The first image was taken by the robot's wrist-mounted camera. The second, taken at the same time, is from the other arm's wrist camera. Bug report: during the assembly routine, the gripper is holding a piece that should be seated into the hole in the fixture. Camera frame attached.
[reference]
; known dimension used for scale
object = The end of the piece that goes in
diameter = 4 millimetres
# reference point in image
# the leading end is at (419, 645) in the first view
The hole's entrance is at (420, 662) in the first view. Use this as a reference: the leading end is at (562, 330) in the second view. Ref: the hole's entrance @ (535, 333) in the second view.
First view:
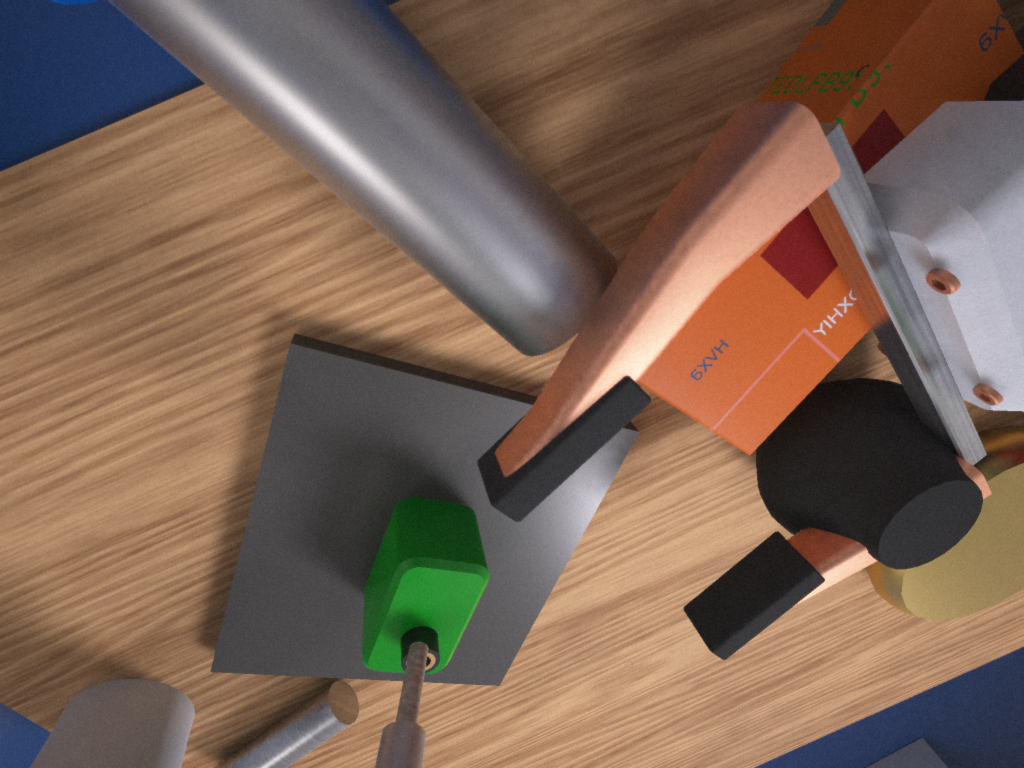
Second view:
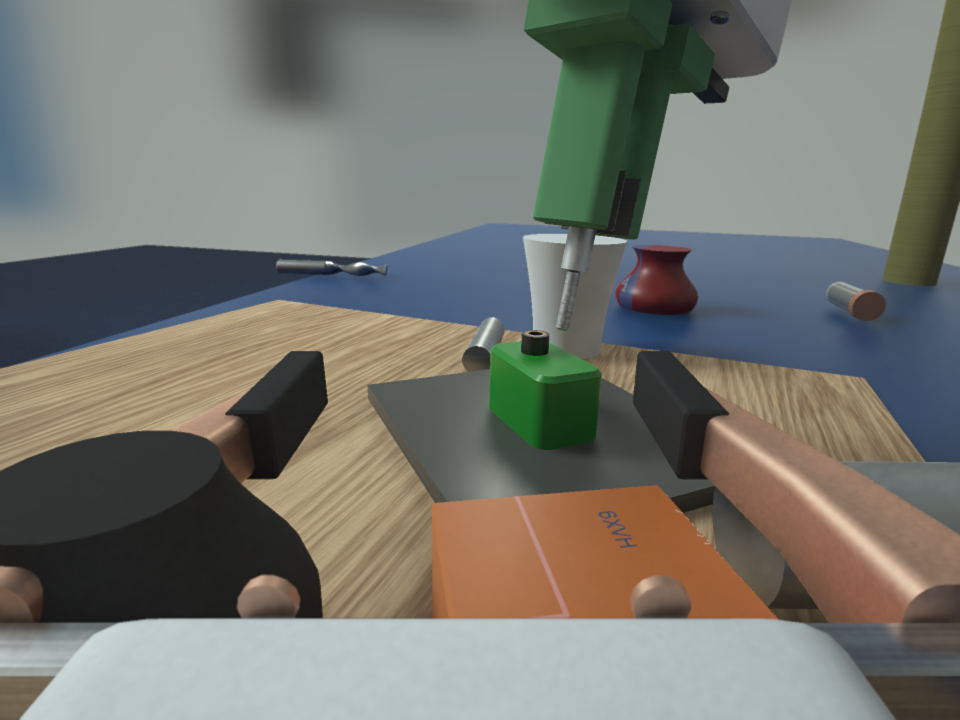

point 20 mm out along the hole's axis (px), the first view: (426, 755)
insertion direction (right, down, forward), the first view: [-0.21, -0.45, 0.87]
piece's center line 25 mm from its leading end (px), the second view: (579, 246)
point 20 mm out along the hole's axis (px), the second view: (539, 270)
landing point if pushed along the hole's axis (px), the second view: (561, 340)
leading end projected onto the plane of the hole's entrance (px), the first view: (418, 632)
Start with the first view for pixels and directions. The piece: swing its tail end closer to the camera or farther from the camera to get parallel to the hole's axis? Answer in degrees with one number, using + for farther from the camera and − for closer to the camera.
0
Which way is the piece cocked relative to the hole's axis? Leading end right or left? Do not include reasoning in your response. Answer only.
right
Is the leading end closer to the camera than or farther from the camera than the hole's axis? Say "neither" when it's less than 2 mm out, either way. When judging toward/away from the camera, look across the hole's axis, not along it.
closer
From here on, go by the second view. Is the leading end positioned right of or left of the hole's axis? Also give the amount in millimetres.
right, 8.0 mm
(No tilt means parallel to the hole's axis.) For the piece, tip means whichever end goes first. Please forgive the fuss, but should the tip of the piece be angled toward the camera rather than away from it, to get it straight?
No
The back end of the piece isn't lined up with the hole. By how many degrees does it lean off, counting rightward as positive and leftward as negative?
+8°
